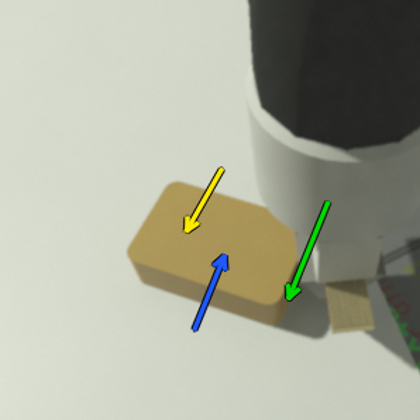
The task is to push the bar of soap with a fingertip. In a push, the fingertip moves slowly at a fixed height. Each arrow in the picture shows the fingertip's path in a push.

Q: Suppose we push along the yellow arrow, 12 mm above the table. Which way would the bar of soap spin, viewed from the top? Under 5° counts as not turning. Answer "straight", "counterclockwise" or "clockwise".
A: counterclockwise

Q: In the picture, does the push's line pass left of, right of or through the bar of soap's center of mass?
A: Left of it

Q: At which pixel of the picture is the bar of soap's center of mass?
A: (222, 251)

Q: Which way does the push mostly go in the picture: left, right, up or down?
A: down
